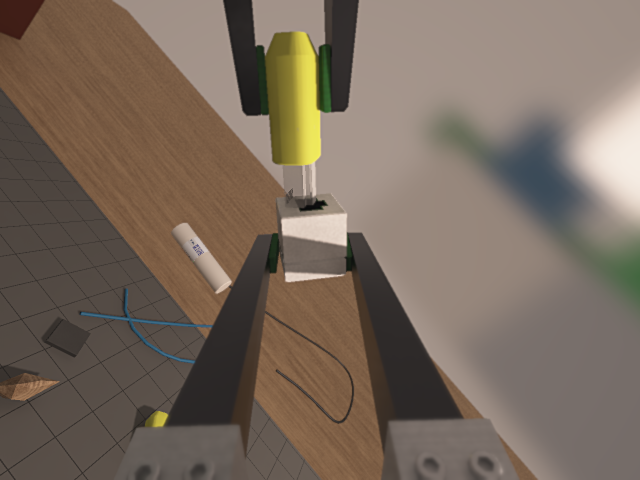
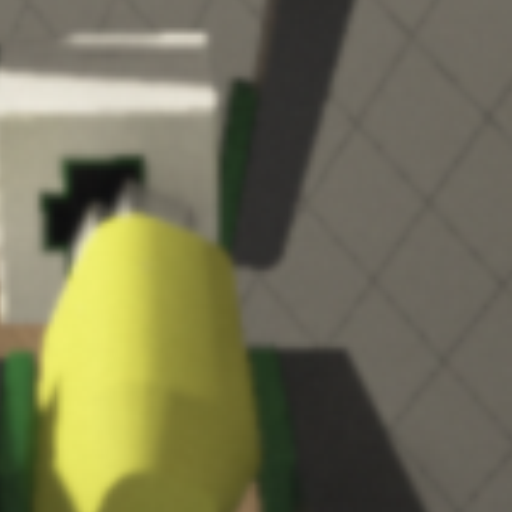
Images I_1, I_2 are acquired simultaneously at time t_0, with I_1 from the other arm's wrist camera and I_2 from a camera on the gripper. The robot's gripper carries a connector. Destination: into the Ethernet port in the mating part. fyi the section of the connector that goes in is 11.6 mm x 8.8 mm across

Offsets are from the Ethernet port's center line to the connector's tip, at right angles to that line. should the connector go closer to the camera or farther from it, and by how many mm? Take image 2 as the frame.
closer to the camera, 2 mm
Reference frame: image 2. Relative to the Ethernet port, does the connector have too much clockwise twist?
Yes.
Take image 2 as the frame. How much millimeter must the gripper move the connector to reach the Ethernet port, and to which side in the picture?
3 mm to the left
